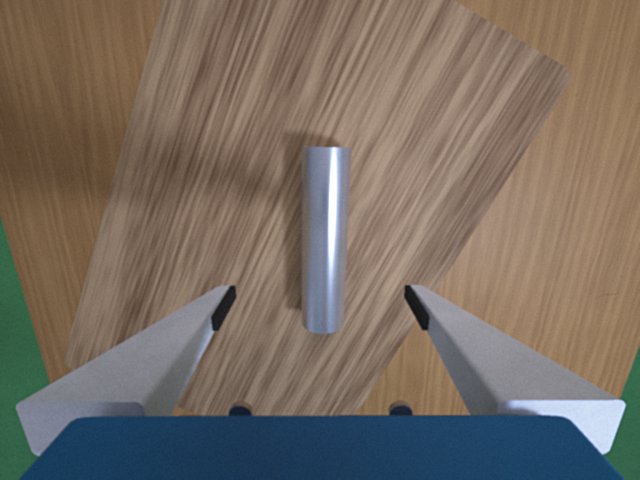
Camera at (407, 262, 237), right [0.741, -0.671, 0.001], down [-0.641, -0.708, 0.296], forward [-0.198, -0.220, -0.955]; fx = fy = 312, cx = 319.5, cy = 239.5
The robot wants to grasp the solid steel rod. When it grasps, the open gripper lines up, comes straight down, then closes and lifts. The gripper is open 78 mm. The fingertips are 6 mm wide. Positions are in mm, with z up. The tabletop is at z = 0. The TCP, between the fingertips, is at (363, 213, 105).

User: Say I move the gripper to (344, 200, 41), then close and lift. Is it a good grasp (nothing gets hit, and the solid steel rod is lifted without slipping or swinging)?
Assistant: No

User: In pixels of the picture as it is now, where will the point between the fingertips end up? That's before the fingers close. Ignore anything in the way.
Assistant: (312, 278)

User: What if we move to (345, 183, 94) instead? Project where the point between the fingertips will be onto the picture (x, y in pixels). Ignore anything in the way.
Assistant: (333, 341)

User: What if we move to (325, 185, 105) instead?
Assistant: (302, 373)

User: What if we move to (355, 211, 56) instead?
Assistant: (313, 264)

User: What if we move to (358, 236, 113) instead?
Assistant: (275, 272)

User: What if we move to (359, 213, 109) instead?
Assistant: (313, 300)

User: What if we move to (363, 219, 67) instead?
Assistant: (313, 254)

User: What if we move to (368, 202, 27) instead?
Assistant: (335, 248)
